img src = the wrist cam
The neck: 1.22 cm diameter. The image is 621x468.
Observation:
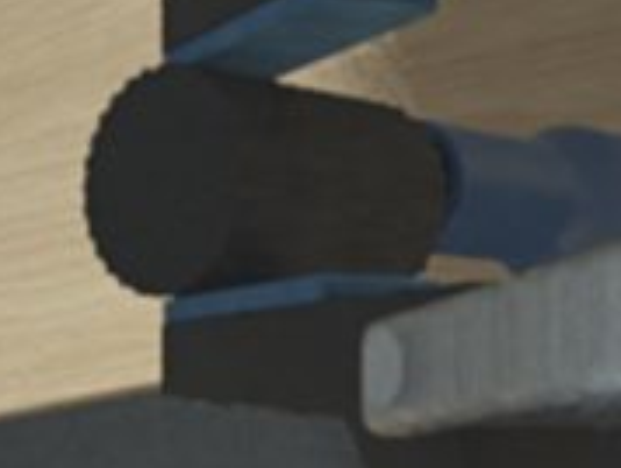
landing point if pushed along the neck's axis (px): (415, 213)
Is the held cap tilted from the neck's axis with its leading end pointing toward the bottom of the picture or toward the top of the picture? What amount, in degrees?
0.0°
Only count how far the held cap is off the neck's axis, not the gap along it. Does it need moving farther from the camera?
Yes.
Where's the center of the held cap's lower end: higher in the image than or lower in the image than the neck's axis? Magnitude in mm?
lower, 3 mm
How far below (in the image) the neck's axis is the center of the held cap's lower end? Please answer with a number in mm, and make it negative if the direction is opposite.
3
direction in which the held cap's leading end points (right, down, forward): [0.75, 0.00, 0.66]
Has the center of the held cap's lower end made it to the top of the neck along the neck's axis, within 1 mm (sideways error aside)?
no
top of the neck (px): (408, 185)
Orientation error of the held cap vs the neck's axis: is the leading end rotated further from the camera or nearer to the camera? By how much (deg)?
0.0°
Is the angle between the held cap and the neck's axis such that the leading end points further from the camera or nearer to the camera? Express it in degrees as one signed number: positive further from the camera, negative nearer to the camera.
0.0
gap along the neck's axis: 8 mm
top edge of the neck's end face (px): (419, 118)
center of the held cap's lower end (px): (361, 206)
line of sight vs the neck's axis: 38.7°
